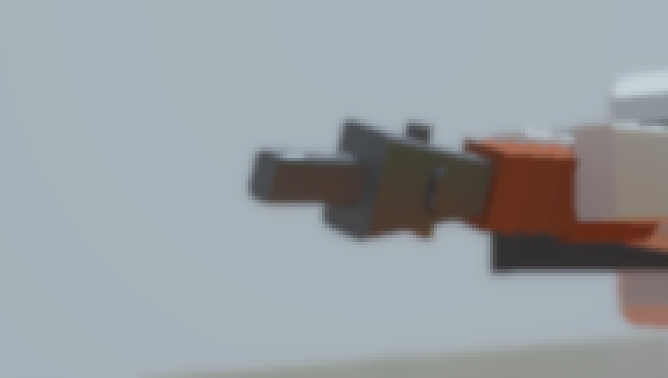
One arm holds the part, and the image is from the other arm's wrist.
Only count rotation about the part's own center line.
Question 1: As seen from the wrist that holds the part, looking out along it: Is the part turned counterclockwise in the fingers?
Yes
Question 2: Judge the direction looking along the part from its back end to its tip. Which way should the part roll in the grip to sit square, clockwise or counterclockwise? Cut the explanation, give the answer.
Clockwise
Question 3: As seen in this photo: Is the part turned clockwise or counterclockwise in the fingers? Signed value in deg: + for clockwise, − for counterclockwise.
20
